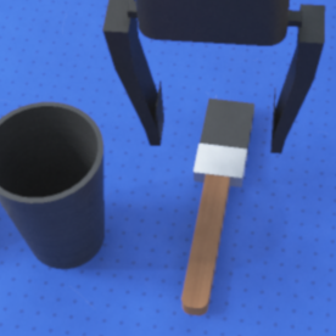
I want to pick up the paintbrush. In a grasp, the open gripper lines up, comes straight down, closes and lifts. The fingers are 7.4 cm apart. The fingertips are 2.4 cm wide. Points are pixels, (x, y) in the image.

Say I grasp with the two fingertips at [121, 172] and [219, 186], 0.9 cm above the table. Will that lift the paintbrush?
No
